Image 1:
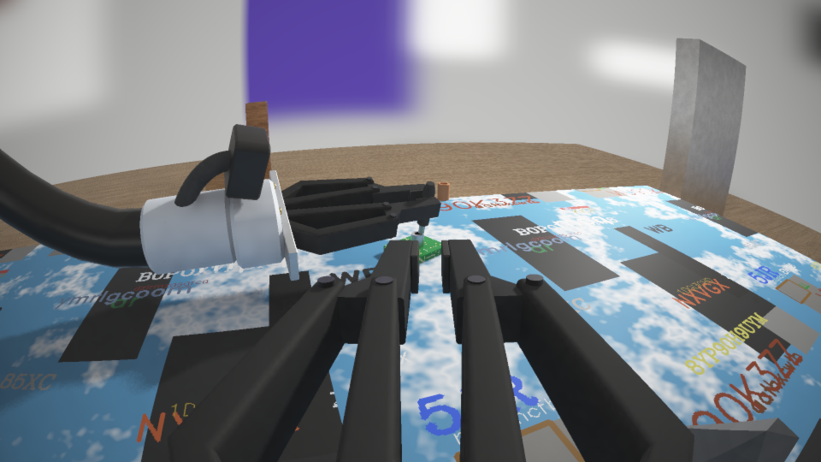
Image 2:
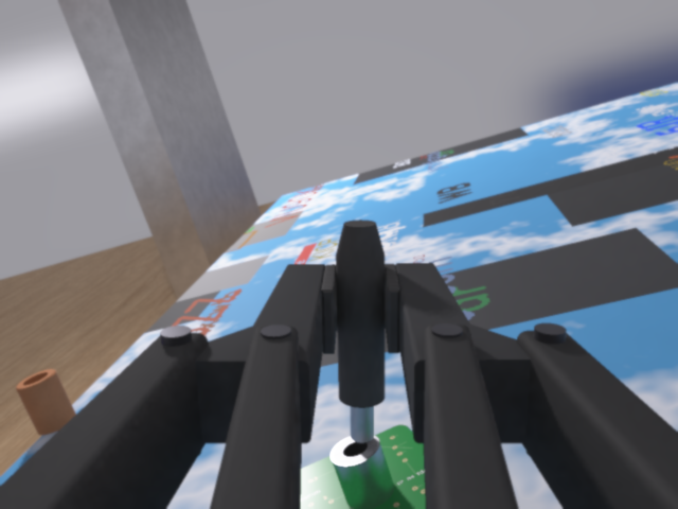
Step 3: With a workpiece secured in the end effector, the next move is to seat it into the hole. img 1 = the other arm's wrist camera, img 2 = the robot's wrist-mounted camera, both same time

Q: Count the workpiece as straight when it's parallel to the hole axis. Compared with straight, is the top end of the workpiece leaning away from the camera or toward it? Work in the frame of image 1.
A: Toward
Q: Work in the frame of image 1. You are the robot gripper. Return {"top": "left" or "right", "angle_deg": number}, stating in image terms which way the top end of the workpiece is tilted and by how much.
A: {"top": "right", "angle_deg": 8}
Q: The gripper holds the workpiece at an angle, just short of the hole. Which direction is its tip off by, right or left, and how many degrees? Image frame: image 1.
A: Left, 8 degrees
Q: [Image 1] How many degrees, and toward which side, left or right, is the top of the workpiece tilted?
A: 8 degrees, right
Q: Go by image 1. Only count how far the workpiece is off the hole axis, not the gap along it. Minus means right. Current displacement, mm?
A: -2.9 mm
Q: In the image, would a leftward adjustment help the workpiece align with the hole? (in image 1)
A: Yes
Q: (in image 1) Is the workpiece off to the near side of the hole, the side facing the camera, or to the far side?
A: near
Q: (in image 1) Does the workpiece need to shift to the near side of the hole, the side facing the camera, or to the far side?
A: far
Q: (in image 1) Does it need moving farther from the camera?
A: Yes.
